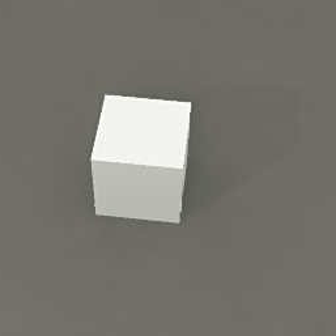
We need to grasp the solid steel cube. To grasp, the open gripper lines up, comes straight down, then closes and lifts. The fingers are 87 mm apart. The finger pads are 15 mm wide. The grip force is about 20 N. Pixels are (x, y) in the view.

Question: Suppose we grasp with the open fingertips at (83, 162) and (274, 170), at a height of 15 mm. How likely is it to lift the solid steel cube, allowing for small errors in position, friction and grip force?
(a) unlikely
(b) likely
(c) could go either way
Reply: b
